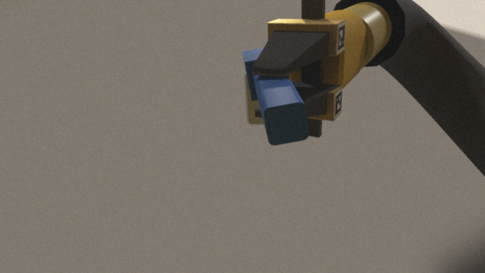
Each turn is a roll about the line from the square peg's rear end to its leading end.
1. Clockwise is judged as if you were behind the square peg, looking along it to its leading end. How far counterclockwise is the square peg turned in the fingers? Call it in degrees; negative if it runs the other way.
-7

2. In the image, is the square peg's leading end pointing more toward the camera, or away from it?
toward
